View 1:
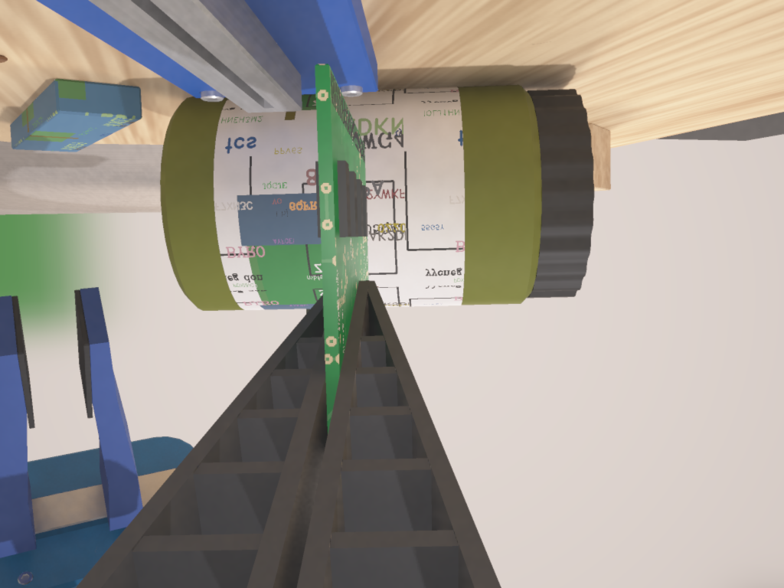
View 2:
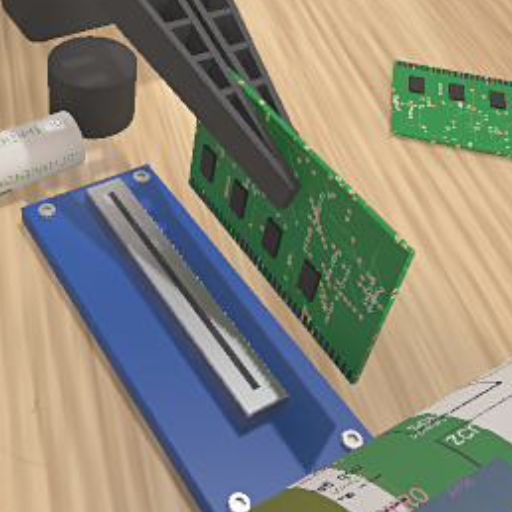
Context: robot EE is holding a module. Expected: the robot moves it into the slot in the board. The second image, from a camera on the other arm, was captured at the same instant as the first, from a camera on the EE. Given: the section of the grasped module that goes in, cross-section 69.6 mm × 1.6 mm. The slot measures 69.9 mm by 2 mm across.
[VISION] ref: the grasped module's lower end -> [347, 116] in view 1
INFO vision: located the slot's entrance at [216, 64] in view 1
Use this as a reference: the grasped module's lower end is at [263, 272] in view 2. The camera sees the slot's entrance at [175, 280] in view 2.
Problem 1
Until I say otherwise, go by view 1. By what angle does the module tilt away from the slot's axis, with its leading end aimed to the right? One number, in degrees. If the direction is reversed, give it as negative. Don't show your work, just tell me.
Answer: 0

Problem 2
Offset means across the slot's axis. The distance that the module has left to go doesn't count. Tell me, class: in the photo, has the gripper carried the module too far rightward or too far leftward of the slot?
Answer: It has carried it too far rightward.

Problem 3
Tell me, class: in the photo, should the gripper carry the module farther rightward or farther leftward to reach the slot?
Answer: It should carry it farther leftward.

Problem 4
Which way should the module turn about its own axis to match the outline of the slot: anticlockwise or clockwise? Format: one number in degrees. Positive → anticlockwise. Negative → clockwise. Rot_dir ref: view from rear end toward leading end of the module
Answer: 1

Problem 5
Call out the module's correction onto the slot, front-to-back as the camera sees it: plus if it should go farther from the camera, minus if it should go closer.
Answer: -8.5 mm
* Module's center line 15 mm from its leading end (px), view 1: [350, 211]
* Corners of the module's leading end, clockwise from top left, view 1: [316, 66], [330, 66], [364, 143], [356, 144]
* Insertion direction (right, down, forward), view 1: [-0.03, -1.00, -0.08]
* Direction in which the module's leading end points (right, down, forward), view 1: [-0.03, -1.00, -0.08]
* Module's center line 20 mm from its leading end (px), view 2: [277, 216]
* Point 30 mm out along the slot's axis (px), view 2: [186, 195]
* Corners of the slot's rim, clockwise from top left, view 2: [108, 196], [115, 193], [258, 383], [250, 387]
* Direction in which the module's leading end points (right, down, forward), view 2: [-0.05, 0.72, 0.69]
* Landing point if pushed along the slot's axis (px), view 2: [259, 288]
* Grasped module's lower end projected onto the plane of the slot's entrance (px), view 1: [346, 78]

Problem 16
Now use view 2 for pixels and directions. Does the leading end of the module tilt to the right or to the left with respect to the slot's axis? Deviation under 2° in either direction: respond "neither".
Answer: neither
